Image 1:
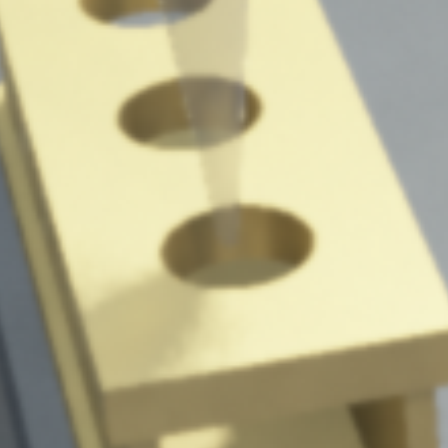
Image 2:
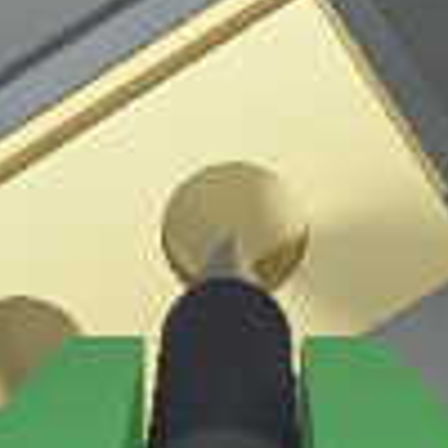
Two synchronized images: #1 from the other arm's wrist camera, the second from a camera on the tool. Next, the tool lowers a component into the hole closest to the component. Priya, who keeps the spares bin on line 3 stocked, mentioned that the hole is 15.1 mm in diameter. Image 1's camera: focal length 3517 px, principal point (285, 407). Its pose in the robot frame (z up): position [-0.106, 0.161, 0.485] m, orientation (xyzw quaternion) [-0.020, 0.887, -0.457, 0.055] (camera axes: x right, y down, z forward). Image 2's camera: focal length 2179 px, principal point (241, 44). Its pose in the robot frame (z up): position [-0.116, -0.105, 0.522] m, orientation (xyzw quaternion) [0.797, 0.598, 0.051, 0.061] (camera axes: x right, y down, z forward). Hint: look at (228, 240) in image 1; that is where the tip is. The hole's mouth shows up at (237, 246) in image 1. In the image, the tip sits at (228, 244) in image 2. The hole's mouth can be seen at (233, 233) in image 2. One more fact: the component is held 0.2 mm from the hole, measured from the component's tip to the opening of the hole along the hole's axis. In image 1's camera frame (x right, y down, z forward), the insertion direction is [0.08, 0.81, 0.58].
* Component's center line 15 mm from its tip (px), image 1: (214, 103)
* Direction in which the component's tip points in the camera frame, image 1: [0.08, 0.82, 0.57]
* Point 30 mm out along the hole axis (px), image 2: (235, 315)
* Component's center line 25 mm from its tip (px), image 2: (226, 313)
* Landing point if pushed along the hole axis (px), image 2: (228, 243)
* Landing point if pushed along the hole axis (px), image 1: (228, 241)
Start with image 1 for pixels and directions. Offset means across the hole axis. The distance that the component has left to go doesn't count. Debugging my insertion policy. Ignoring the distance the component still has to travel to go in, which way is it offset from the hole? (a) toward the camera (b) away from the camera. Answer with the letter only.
b
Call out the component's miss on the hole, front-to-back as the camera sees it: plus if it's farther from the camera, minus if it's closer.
+1.0 mm
